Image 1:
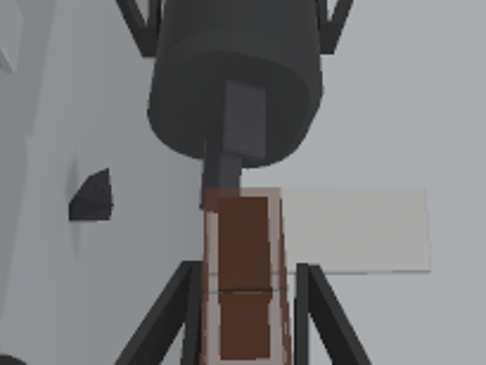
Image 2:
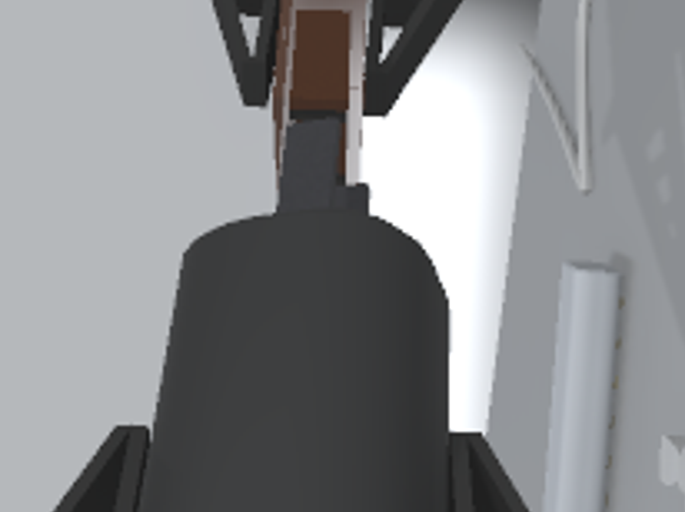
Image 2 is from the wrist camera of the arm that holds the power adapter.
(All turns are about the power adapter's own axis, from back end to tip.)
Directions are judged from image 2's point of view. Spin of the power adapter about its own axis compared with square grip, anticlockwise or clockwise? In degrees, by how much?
anticlockwise, 18°
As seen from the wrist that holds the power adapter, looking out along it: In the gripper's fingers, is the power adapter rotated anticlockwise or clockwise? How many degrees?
anticlockwise, 18°
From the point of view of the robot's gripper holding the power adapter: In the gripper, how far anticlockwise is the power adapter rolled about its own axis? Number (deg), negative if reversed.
+18
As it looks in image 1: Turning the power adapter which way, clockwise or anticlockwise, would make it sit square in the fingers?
anticlockwise
